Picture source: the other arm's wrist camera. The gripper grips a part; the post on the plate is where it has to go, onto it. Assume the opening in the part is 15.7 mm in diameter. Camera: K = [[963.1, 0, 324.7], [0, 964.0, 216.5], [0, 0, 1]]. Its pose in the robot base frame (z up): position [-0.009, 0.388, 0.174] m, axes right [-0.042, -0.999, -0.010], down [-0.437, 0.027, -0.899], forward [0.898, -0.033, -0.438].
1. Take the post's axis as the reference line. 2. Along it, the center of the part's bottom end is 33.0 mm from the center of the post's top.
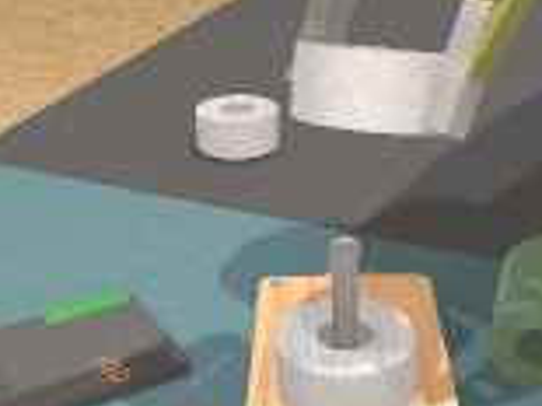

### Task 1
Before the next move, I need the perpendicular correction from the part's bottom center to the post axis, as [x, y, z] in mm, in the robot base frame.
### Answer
[-1.6, 5.9, 0.0]
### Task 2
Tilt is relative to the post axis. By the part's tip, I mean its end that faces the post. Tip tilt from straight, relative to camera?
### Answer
14.3° toward the camera.
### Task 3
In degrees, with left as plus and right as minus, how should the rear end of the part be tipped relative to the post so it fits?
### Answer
+5.5°
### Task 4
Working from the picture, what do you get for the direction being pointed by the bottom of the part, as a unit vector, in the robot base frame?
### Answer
[-0.24, 0.11, -0.96]
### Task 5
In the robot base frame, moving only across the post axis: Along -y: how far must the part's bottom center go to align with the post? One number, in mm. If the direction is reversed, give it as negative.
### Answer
-5.9
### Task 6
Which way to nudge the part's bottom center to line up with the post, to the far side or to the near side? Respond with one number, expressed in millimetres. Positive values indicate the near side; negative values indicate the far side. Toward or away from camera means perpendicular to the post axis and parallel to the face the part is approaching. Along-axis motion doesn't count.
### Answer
2.0
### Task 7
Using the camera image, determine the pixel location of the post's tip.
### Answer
[345, 243]
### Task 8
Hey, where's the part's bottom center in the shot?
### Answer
[368, 123]
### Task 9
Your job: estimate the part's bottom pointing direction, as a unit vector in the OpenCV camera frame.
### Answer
[-0.09, 0.97, 0.20]
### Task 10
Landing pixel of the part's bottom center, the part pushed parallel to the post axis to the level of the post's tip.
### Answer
[367, 239]
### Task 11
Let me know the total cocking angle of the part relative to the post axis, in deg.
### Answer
15.3°
